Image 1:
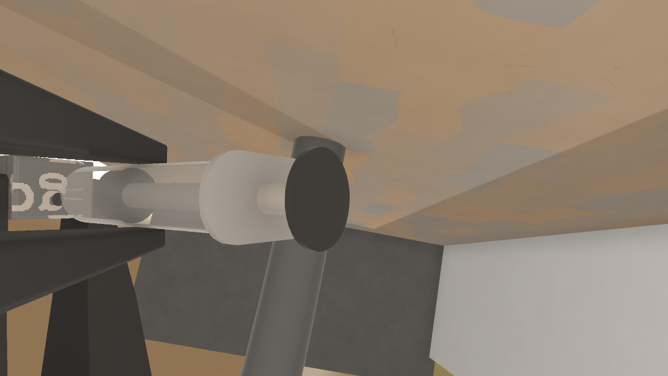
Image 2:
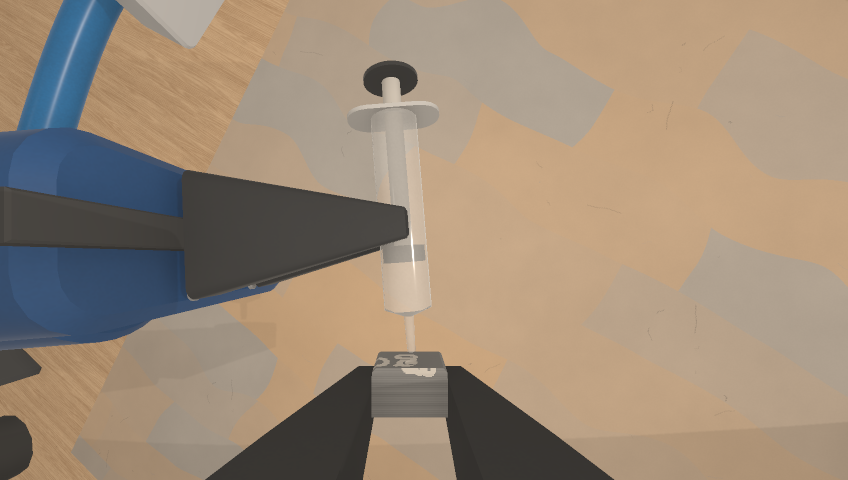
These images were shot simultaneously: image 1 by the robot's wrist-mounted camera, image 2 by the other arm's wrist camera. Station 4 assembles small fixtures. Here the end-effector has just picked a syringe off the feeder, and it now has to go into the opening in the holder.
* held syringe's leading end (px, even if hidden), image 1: (65, 194)
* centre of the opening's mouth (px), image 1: (59, 199)
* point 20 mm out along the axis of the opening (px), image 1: (95, 200)
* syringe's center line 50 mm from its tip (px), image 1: (156, 195)
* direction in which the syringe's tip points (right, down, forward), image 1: [-0.84, -0.01, 0.54]
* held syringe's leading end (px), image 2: (411, 351)
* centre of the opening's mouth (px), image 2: (411, 362)
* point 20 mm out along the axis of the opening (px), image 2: (411, 307)
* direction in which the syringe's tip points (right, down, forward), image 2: [0.08, 1.00, -0.05]
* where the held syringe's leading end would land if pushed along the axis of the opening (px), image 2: (411, 360)
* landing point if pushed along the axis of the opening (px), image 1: (59, 194)

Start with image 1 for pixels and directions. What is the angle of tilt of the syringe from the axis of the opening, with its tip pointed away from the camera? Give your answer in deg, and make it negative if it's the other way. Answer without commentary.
4

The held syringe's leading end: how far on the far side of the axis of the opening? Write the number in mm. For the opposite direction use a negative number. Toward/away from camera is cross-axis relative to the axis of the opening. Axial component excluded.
0
